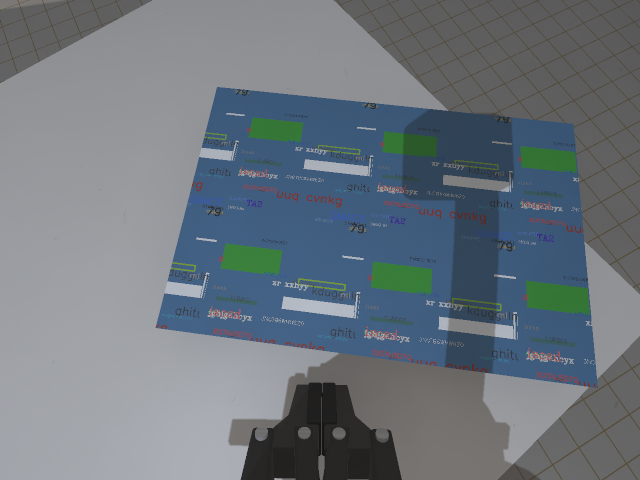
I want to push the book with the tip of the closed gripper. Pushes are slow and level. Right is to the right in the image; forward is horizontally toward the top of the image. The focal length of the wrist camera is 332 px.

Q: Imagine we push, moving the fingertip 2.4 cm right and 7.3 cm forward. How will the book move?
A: It slides along with almost no turn.

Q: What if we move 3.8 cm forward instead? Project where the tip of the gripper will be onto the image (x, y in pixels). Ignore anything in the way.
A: (321, 308)

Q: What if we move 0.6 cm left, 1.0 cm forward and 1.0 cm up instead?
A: (307, 376)

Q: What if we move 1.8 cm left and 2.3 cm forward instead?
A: (283, 343)

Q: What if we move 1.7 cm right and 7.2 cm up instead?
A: (398, 458)
